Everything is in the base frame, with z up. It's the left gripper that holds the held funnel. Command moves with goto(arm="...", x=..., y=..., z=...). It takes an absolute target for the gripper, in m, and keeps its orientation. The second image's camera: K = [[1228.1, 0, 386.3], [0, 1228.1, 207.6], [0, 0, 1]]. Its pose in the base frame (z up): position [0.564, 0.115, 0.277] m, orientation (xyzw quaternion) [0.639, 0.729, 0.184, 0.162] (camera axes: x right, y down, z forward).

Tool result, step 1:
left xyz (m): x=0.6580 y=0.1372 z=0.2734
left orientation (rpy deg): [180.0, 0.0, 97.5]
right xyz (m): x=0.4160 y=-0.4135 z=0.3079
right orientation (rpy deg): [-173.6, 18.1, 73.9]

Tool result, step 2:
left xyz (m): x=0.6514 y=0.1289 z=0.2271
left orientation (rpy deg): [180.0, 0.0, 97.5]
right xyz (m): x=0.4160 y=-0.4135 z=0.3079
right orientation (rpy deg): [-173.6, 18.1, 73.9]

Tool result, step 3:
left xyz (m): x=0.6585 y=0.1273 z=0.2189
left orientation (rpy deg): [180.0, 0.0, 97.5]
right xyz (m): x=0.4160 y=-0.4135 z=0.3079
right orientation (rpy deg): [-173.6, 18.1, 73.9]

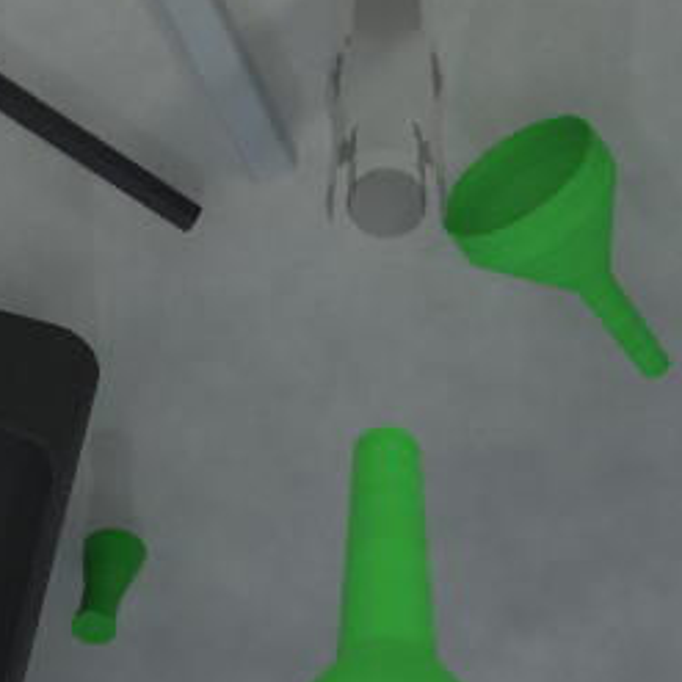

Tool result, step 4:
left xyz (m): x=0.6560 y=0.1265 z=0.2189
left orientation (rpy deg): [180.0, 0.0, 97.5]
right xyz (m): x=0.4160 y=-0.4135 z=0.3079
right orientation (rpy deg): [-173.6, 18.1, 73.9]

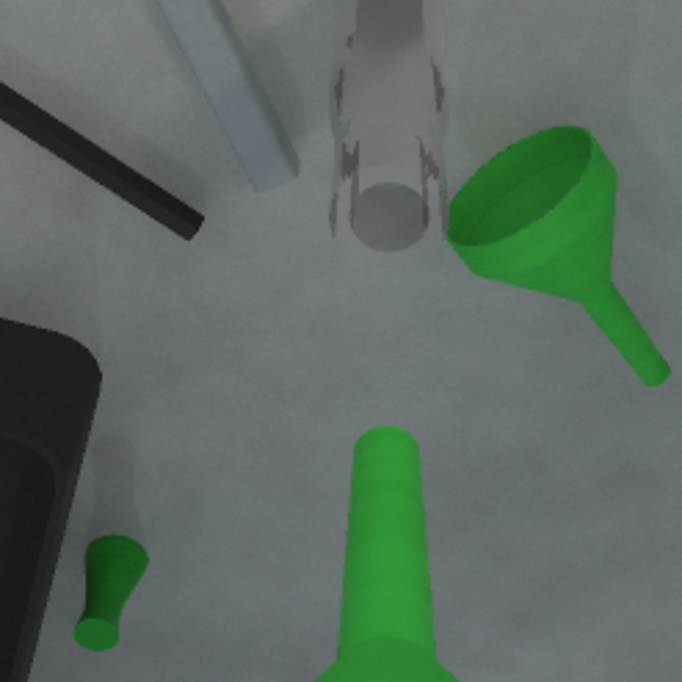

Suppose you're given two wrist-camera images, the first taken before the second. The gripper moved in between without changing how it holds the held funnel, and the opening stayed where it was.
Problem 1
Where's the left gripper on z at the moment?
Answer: 0.2189 m
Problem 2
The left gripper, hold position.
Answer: goto(arm="left", x=0.6560, y=0.1265, z=0.2189)
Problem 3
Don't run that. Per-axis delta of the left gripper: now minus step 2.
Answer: x=0.0046 y=-0.0024 z=-0.0082
